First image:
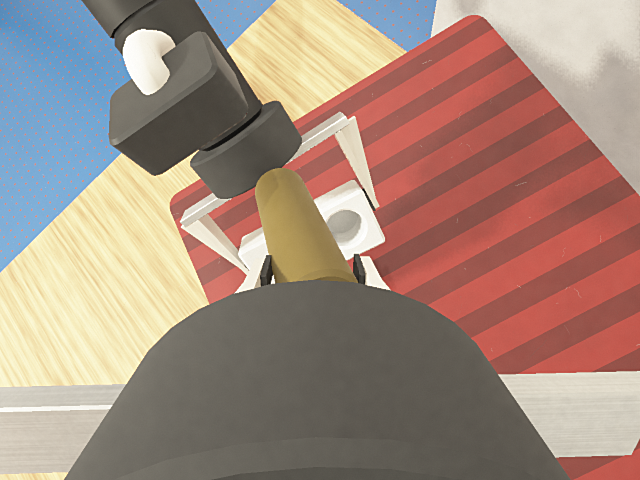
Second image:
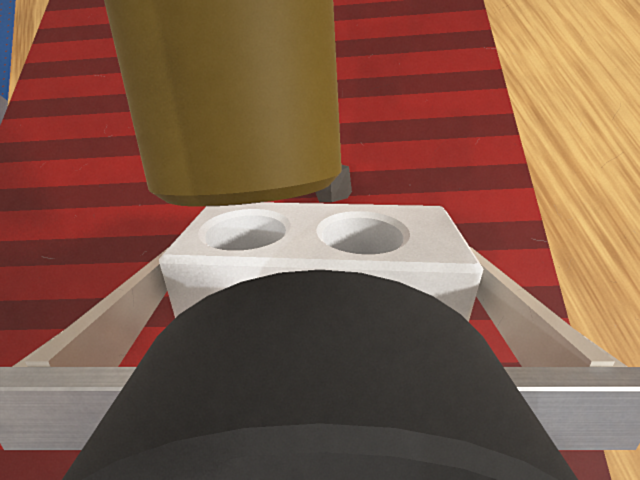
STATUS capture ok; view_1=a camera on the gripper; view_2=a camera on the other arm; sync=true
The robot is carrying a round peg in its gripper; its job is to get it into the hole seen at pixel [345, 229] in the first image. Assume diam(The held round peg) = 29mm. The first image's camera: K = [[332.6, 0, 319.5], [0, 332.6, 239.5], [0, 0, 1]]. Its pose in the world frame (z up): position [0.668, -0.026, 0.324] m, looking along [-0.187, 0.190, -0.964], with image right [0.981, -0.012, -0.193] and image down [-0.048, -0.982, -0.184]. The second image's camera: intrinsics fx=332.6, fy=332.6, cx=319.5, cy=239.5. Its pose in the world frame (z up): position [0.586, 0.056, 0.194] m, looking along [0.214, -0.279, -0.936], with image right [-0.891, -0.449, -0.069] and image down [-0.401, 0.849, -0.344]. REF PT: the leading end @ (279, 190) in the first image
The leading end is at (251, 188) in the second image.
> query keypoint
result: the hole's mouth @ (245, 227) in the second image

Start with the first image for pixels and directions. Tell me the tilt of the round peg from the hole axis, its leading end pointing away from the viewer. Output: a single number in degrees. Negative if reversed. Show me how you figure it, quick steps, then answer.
Leading end at (279, 190)
50 mm back along its center line: (297, 236)
If it were straight, that would be at (279, 225)
The difference has a component of 16.1 px away from the viewer
At about 2.02 px/mm, that's 16.1 / 2.02 = 8.0 mm
Its back end leans asin(8.0 / 50) = 9° that way, so its leading end points toward the viewer
Answer: -9
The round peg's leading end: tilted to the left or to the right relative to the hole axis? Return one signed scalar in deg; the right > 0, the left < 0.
-7
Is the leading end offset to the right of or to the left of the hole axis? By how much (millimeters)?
34.8 mm left
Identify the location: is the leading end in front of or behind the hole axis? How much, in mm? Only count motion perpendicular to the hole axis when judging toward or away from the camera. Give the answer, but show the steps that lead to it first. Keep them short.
The first image: leading end at (279, 190), hole at (345, 229)
The second image: leading end at (251, 188), hole at (245, 227)
Let g be the gap along the axis, d the offset away from the first image's camera, and s the offset to the right in the first image
s ≈ -34.8 mm
In the first image it looks -35.7 mm out along the axis: 0.45 g + 0.88 d + 0.14 s = -35.7
In the second image it looks 6.1 mm out along the axis: 0.9 g + 0.38 d + 0.23 s = 6.1
Solving: g = 38.9 mm, d = -54.9 mm
Answer: 54.9 mm in front
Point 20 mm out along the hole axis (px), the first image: (350, 241)
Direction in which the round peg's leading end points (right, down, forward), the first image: [-0.26, -0.54, 0.80]
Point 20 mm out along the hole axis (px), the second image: (238, 176)
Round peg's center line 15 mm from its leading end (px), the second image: (237, 85)
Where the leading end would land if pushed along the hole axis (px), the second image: (270, 357)
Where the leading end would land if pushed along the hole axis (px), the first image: (279, 173)
